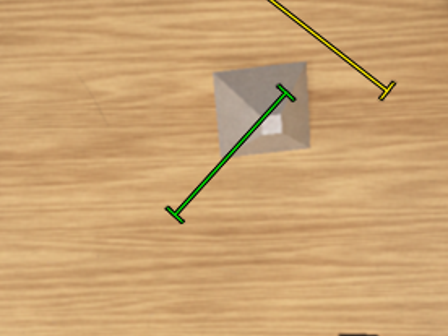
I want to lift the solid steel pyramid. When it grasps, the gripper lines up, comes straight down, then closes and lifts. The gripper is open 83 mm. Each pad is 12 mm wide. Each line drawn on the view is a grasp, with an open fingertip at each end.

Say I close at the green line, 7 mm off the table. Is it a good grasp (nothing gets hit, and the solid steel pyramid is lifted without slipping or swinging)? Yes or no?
No
